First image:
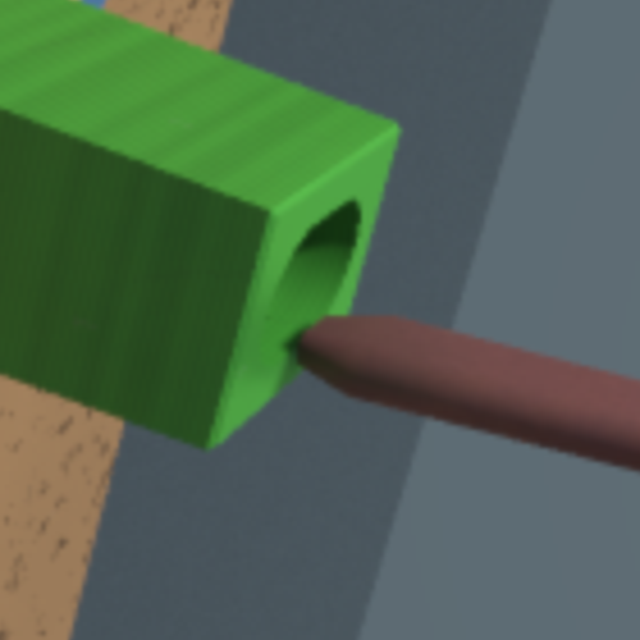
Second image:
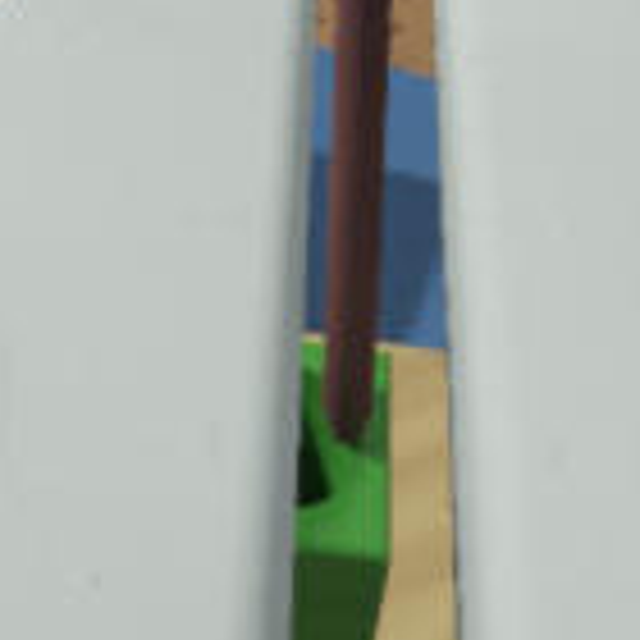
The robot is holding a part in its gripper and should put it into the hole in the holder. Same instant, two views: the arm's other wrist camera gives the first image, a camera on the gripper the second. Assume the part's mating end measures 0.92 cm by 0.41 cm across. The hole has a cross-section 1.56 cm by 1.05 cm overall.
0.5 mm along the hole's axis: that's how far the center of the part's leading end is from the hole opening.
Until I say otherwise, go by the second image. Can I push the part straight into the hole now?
Not yet. Tilt the part's back end 7° to the right, pivoting on its leading end. Move the part 4.8 mm to the left and 2.4 mm toward the viewer. Then guide it straight in.
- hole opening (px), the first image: (312, 281)
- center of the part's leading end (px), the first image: (312, 340)
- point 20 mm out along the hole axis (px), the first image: (595, 388)
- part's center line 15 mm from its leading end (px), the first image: (526, 396)
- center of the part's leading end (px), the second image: (347, 419)
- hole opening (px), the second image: (284, 433)
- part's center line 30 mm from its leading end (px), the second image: (359, 109)
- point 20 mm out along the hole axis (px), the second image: (319, 233)
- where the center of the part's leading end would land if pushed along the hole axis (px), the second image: (346, 424)
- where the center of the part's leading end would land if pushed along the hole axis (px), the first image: (305, 337)
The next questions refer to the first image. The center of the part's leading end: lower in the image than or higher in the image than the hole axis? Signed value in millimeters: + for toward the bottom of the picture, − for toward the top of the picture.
+3.7
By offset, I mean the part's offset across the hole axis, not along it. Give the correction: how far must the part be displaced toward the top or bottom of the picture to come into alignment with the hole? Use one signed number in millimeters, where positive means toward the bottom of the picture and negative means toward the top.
-3.7 mm
